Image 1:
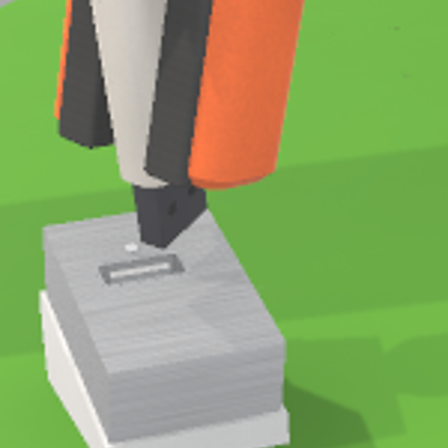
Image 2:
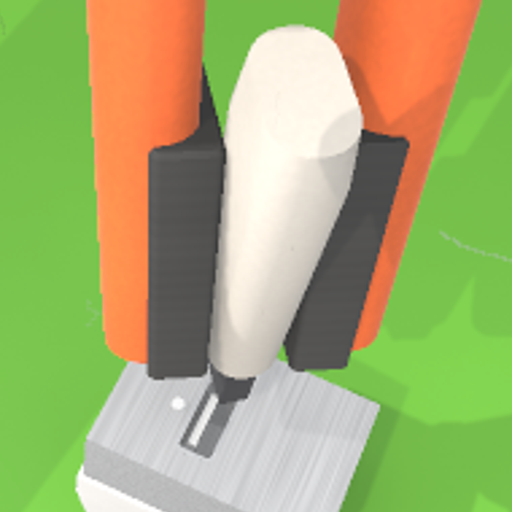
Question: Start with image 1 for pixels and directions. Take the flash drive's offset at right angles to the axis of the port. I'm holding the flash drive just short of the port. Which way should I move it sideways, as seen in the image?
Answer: Left.

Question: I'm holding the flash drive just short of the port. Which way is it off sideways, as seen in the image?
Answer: Right.

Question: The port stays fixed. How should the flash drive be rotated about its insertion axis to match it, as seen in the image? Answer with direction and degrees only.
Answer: clockwise 38 degrees

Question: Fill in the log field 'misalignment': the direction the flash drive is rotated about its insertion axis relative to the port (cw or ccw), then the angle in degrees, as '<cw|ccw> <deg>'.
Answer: ccw 38

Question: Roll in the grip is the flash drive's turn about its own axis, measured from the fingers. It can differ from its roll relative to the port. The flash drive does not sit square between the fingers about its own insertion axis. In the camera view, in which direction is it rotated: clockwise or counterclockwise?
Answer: Counterclockwise

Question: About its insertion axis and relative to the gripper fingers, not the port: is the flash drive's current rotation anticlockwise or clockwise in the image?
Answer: anticlockwise

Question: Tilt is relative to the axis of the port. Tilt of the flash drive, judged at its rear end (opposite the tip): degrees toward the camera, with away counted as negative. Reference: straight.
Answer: 2°

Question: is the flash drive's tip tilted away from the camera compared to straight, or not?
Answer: yes

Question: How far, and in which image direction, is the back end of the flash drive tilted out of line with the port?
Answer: 8° to the left

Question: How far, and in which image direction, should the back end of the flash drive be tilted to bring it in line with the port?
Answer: 8° to the right

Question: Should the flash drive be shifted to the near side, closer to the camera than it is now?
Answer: Yes
